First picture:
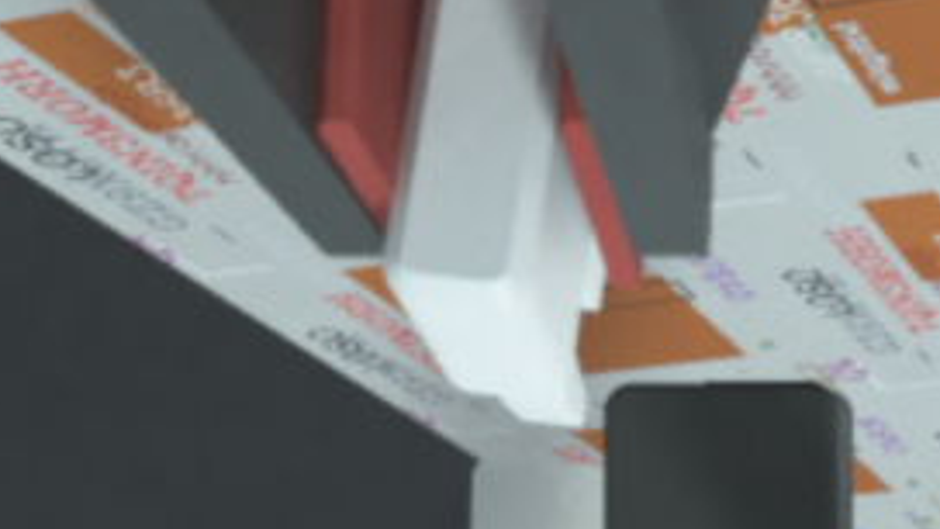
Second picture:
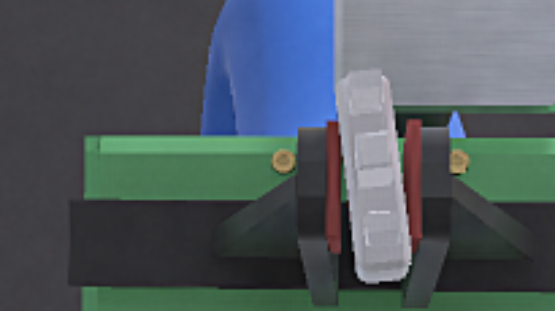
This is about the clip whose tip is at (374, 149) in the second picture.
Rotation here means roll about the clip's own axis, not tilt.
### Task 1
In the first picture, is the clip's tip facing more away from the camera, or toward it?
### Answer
Away
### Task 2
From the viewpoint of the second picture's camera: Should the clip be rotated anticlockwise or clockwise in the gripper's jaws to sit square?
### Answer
Clockwise
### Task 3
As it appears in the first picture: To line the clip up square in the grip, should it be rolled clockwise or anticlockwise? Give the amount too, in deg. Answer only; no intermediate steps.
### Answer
7° anticlockwise
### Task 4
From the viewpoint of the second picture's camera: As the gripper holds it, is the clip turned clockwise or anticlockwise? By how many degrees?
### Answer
7° anticlockwise
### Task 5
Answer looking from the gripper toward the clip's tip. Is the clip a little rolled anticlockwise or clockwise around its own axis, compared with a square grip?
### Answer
Clockwise
